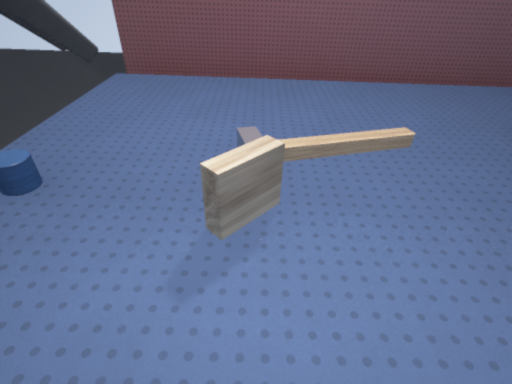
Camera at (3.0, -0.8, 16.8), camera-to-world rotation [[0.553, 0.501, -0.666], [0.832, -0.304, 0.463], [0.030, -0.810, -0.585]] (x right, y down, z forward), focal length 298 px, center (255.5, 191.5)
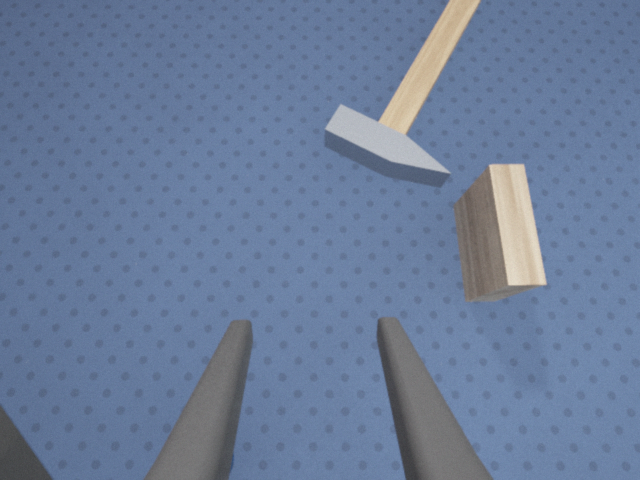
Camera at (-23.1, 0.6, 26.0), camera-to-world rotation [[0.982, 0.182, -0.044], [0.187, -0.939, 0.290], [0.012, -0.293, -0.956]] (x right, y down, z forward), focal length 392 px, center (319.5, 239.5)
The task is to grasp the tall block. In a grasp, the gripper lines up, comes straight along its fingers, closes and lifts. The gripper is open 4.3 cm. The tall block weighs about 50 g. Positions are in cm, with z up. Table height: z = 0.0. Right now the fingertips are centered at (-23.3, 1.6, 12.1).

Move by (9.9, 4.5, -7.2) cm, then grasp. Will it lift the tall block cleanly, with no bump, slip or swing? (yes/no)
yes
